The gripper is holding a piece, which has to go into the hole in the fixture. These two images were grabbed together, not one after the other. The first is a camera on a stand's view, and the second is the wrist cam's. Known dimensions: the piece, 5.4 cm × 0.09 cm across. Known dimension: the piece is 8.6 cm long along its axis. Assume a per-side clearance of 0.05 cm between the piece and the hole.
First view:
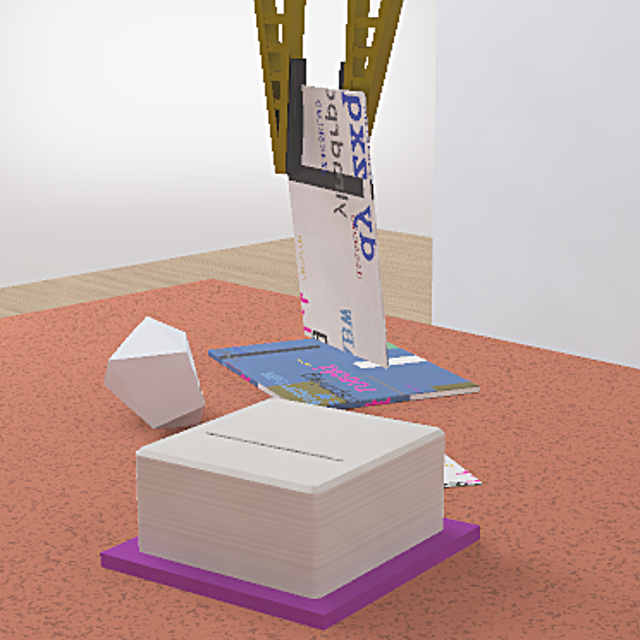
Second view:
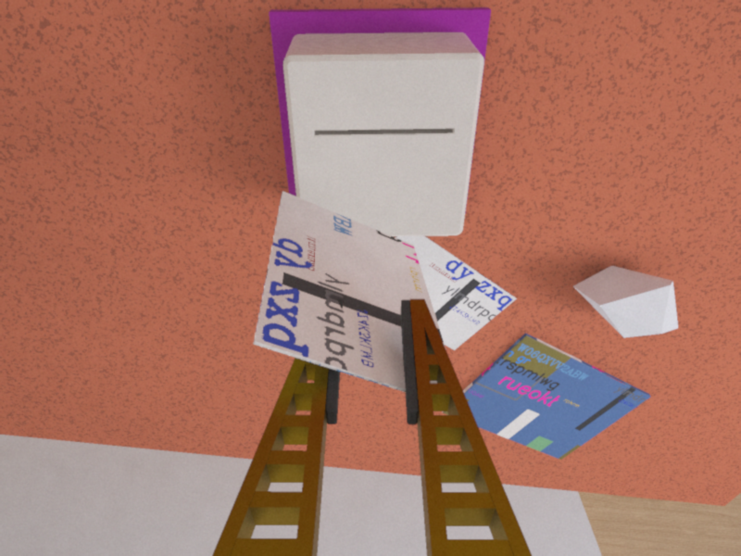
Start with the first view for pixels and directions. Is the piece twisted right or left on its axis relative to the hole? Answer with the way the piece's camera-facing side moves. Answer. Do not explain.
Left
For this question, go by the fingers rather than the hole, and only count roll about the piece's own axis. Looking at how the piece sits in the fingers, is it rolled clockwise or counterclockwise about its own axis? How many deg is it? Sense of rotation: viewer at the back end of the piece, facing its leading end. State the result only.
26° clockwise
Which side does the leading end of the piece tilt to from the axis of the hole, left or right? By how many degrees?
5° right
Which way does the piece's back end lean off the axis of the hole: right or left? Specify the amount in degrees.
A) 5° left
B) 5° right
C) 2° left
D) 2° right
A
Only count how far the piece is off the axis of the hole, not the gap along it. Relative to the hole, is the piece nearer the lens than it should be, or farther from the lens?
Farther
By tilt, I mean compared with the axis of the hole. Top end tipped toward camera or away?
toward
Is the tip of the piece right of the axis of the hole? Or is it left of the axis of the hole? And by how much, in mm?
24.0 mm right
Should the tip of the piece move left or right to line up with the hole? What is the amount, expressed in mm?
24.0 mm left
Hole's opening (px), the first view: (272, 445)
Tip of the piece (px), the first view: (345, 351)
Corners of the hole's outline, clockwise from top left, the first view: (205, 433), (209, 431), (342, 459), (339, 460)
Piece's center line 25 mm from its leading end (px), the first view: (337, 277)
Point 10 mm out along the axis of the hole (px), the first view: (271, 416)
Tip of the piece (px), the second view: (350, 219)
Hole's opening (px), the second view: (383, 132)
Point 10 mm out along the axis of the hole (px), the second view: (385, 142)
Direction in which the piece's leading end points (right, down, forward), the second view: [-0.07, -0.53, 0.85]
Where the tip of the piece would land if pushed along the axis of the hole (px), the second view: (350, 184)
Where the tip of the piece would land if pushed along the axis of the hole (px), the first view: (345, 436)
